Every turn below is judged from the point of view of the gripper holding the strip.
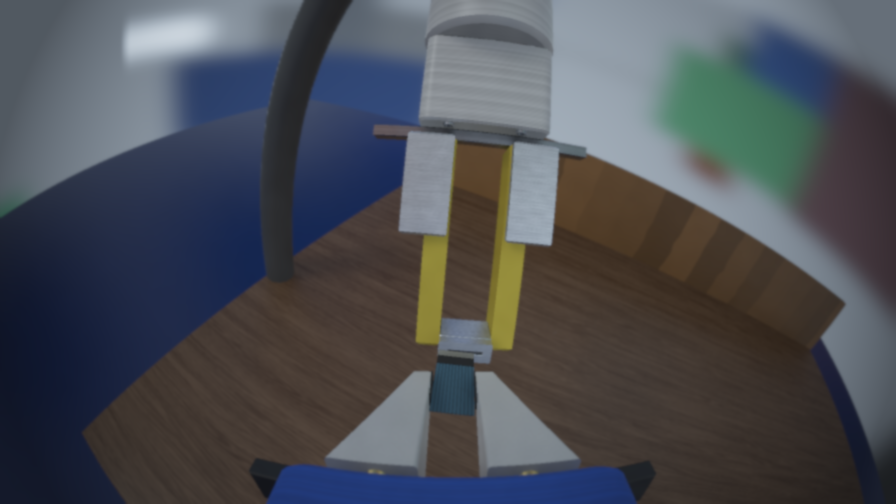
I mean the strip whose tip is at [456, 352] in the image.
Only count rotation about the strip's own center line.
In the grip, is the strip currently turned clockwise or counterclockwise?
Clockwise
